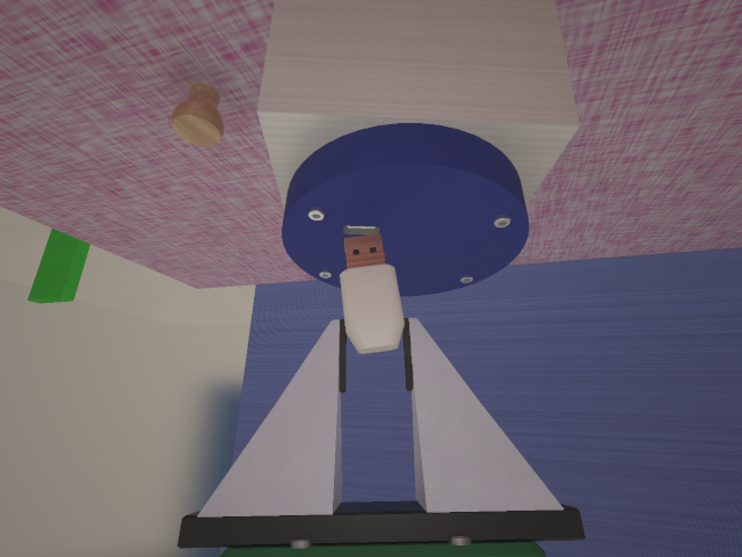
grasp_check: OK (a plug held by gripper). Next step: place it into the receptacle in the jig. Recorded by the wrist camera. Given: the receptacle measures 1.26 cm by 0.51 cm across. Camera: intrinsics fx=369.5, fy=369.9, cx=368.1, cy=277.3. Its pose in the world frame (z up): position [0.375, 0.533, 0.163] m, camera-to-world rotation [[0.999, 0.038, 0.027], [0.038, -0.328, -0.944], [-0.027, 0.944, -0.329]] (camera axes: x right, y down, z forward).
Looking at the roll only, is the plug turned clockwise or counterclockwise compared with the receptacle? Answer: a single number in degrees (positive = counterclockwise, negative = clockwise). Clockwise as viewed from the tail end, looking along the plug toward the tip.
3
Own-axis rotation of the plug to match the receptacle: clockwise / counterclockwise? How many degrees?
3 degrees clockwise
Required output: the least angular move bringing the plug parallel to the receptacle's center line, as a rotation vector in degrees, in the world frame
[-1, -9, 1]
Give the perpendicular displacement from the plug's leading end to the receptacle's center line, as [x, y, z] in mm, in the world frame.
[-0.5, -6.6, 0.8]
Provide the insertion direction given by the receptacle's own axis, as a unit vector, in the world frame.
[0.00, -0.13, -0.99]
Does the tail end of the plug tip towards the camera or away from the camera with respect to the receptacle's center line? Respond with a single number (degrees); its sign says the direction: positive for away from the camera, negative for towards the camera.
1
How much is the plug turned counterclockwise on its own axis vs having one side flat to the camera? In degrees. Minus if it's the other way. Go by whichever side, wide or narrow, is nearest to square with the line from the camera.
-2
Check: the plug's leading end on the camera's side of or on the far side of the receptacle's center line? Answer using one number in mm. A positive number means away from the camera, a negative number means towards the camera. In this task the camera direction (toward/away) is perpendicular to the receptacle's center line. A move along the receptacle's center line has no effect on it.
-6.6
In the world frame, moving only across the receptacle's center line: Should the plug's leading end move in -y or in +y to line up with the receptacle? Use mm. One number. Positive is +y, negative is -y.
-6.6
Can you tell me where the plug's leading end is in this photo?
(362, 239)
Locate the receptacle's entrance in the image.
(361, 230)
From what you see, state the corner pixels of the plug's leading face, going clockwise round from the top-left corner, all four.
(343, 237), (381, 233), (380, 240), (344, 244)
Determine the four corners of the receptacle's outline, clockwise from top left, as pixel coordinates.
(342, 225), (379, 227), (378, 235), (343, 233)
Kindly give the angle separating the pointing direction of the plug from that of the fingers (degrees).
6
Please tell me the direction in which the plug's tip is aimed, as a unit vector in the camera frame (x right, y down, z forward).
[-0.13, -0.90, 0.41]
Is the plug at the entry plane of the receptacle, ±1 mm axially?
No
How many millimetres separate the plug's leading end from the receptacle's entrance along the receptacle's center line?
7.6 mm
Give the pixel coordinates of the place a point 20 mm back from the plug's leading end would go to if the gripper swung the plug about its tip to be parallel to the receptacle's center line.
(360, 295)
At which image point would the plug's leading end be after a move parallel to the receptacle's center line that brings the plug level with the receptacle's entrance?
(363, 219)
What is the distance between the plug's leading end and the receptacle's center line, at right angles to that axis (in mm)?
6.6
